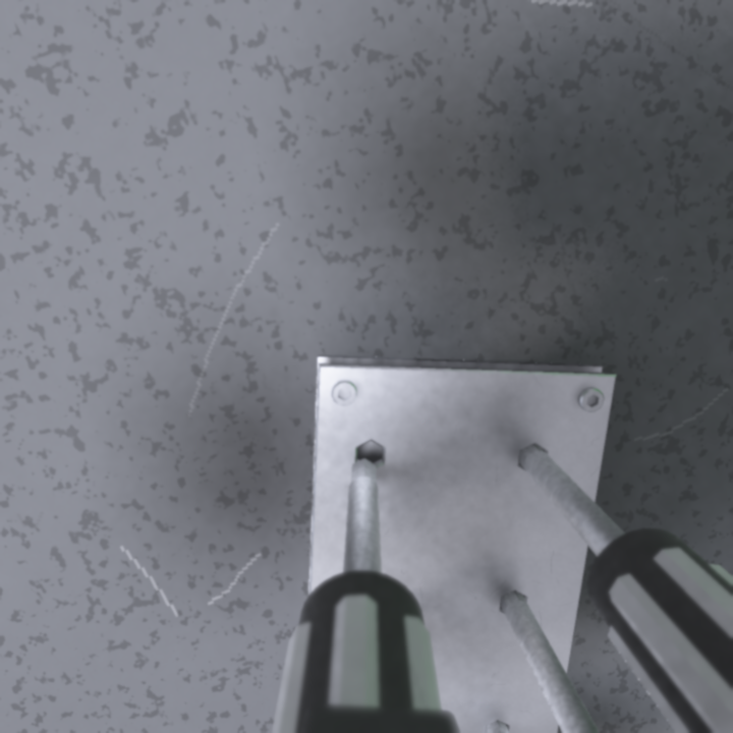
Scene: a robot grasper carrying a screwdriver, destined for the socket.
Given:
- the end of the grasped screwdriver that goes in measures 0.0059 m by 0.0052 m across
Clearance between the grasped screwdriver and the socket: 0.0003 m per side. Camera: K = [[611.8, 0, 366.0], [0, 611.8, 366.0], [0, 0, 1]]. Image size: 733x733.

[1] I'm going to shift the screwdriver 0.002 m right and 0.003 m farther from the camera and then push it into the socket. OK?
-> No. That move goes the wrong way. Swing the screwdriver's rear end 5° right and 3° farther from the camera, pivoting on its tip. Move the screwdriver 0.002 m right and 0.003 m closer to the camera. Then push it straight in.

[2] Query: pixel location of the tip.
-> [363, 470]

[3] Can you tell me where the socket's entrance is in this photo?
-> [370, 455]

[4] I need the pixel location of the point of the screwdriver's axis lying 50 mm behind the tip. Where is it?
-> [361, 613]

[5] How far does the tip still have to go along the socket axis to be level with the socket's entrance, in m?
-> 0.000 m

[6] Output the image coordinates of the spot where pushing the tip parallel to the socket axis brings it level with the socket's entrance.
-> [363, 470]

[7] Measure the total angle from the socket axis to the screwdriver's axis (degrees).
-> 6°
